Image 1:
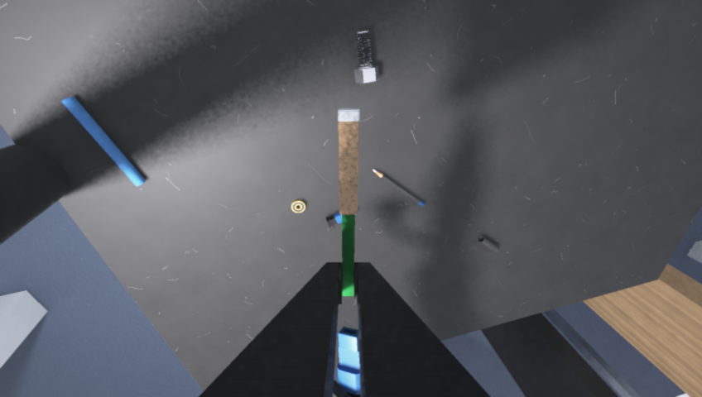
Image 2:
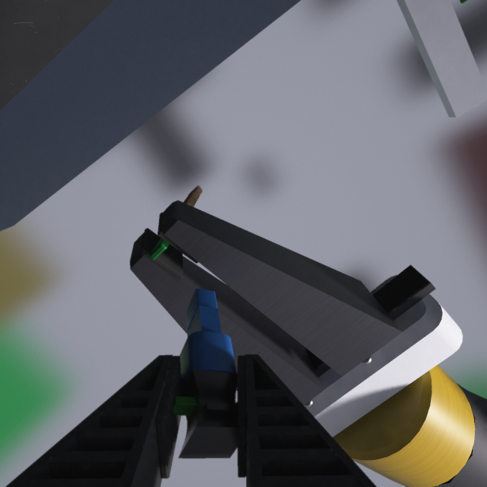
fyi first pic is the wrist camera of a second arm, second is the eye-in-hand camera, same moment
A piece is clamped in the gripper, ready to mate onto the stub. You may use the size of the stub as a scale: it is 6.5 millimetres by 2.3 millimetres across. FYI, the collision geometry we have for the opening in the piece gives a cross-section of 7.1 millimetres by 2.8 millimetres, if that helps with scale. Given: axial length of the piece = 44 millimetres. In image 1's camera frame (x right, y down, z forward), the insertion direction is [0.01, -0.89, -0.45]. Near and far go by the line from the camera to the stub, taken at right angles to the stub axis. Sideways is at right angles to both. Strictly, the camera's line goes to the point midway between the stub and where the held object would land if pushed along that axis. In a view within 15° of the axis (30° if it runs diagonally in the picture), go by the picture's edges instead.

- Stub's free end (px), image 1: [348, 295]
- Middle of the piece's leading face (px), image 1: [349, 331]
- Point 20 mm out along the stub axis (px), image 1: [348, 319]
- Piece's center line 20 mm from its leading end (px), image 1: [352, 365]
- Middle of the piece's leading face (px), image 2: [200, 301]
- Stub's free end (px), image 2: [157, 252]
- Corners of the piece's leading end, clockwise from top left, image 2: [195, 287], [215, 291], [204, 314], [185, 311]
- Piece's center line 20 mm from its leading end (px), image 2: [205, 352]
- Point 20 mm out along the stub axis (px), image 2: [139, 279]
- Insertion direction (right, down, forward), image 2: [-0.01, -0.33, 0.94]
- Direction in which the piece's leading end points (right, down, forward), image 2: [-0.17, -0.56, 0.81]
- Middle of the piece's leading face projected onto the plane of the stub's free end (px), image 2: [201, 294]
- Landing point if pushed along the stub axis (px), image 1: [349, 325]
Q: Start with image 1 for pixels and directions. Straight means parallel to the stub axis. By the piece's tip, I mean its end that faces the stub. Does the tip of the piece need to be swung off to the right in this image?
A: Yes.
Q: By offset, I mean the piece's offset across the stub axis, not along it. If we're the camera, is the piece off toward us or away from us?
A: toward us
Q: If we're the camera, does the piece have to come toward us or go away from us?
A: away from us
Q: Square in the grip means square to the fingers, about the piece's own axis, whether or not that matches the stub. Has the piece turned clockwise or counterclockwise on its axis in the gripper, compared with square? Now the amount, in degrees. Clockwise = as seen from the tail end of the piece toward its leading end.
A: 21° clockwise
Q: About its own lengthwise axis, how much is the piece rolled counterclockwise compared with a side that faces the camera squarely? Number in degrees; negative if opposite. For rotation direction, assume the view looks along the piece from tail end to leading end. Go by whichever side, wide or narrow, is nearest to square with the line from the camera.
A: 28
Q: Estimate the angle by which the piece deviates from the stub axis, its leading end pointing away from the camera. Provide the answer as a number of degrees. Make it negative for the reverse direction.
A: 17
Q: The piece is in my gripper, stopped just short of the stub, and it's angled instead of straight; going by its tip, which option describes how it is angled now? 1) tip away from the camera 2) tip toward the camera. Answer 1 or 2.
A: 1
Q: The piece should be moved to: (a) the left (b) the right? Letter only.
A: a
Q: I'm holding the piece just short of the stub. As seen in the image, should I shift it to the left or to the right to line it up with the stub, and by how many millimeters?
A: To the left, 1.0 mm
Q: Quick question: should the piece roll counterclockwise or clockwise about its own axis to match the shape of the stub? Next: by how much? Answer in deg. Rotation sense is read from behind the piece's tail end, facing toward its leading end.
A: 26° clockwise
